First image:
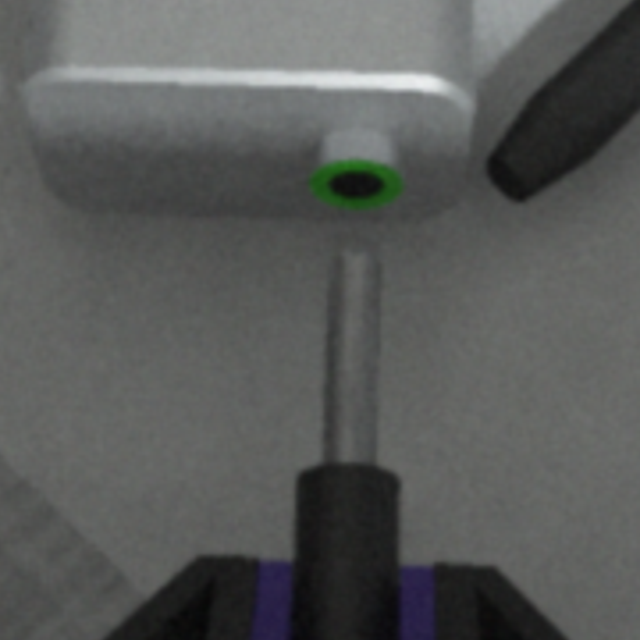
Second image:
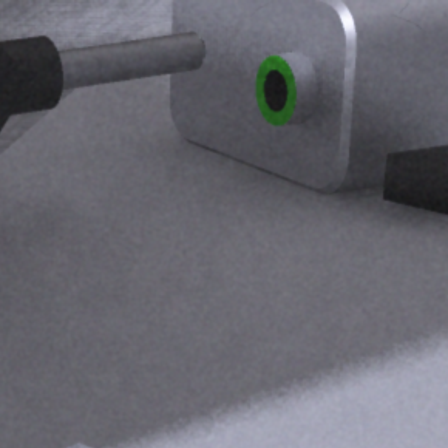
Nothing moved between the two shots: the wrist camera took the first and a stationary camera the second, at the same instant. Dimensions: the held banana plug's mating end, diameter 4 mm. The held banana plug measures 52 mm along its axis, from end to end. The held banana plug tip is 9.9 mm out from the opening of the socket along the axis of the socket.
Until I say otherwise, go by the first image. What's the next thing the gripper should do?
Move the held banana plug 5.6 mm further from the camera. Then push it straight in.
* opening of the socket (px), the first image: [356, 184]
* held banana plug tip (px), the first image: [355, 259]
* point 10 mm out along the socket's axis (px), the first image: [352, 295]
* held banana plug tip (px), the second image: [198, 50]
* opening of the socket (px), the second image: [275, 90]
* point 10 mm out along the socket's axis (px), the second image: [195, 102]
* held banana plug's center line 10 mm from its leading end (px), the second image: [115, 62]
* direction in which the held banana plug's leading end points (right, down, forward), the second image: [0.94, -0.19, 0.29]
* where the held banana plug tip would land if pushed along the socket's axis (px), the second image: [279, 39]
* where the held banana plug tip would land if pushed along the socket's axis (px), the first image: [359, 147]
